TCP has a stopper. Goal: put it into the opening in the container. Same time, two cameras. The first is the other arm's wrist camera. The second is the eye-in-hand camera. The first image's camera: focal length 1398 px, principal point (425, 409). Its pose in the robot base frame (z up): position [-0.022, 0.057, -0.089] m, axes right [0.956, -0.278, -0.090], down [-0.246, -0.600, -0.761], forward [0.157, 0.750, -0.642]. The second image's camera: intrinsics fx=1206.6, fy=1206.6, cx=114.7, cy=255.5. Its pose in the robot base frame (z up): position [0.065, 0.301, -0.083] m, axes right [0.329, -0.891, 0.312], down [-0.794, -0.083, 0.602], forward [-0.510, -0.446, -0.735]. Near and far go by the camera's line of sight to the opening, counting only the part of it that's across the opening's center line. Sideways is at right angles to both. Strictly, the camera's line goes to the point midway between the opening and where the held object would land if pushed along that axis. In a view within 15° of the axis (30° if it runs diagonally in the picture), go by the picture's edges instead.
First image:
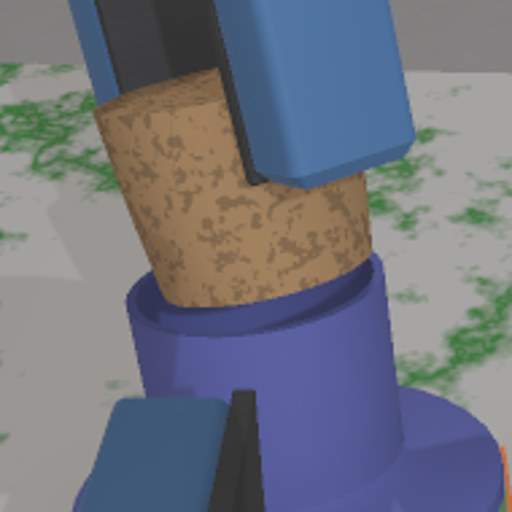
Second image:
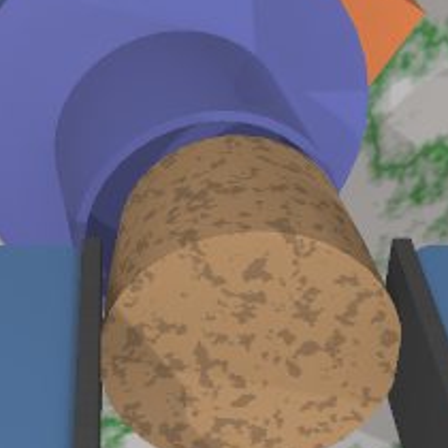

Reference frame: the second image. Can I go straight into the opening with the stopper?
Not yet. Swing the stopper's back end 8° right, pivoting on its leading end. Shift the stopper 3 mm left. Then slide it straight in.
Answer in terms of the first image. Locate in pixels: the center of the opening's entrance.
(255, 281)
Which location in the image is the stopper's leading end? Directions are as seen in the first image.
(268, 269)
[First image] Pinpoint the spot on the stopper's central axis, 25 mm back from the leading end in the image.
(222, 87)
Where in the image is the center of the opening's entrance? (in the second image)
(209, 234)
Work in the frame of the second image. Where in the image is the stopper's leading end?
(231, 234)
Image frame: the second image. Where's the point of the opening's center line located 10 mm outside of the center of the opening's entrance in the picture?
(225, 275)
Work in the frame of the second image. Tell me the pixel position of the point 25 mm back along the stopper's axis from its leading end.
(249, 354)
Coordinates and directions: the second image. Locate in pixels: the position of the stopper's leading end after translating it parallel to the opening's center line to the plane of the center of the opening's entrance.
(227, 225)
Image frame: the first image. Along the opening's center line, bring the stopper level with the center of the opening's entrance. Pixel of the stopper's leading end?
(270, 284)
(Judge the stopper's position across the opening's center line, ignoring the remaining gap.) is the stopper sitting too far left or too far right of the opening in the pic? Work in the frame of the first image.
too far right
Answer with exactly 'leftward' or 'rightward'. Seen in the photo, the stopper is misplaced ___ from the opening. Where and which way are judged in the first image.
rightward
